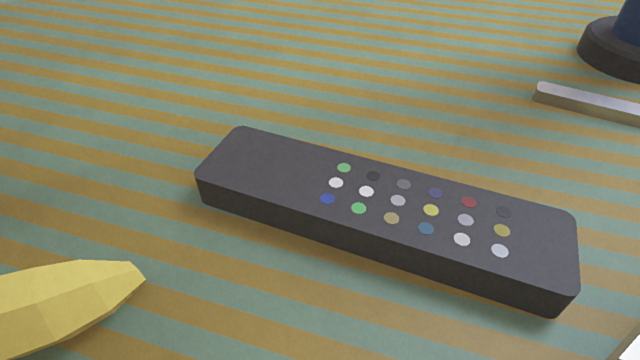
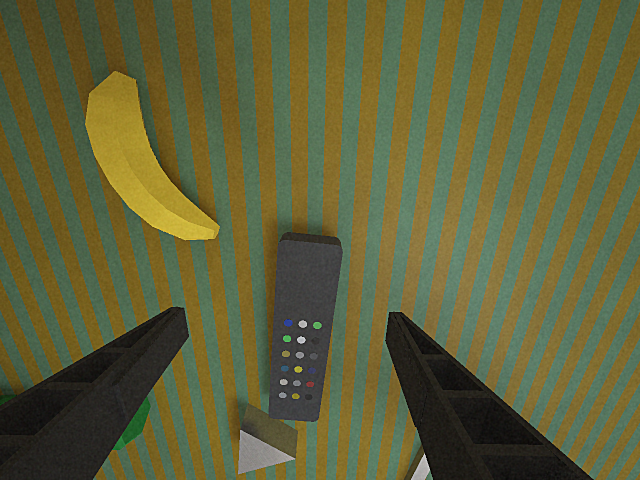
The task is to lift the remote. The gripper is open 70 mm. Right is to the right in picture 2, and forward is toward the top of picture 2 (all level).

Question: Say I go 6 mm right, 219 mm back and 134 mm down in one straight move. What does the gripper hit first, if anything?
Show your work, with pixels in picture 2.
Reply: Path of the gripper's tip: [287, 324] to [315, 410]
Height above the table: 120 mm to -14 mm
After 194 mm, a finger hits the remote at [274, 406].
Answer: The remote
